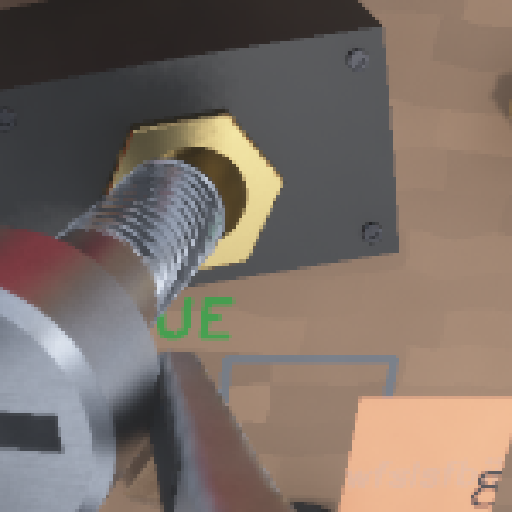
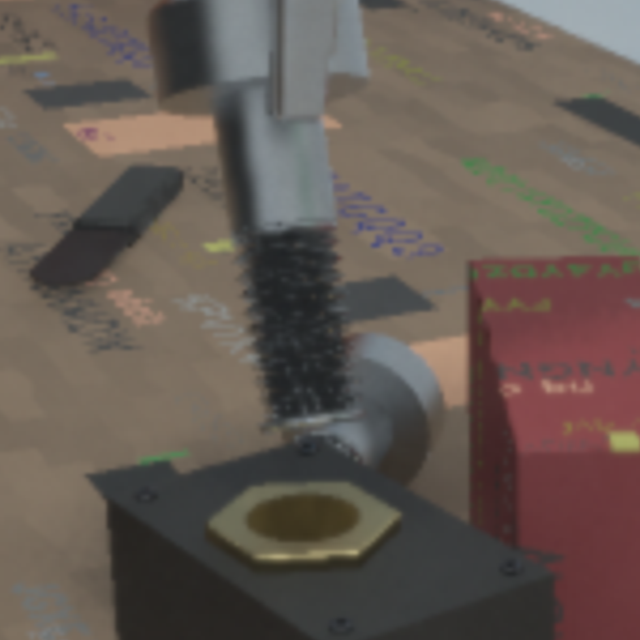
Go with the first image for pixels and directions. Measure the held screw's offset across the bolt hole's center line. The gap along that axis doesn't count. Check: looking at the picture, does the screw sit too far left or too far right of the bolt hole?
Too far left

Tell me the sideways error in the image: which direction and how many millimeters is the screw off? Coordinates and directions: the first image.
Left, 3.9 mm

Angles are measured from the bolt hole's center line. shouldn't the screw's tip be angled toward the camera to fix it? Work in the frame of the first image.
yes

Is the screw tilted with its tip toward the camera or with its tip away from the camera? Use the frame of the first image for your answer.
It's tilted 11° with its tip away from the camera.

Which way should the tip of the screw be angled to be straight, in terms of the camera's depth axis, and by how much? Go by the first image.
Toward the camera, 11°

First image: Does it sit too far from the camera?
No.

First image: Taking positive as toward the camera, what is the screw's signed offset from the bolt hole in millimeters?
+5.7 mm

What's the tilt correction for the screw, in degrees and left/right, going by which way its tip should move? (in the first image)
23° left

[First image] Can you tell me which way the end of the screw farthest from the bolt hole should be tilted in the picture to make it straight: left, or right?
Right

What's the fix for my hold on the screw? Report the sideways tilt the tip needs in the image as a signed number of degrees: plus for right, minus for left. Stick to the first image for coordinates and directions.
-23°
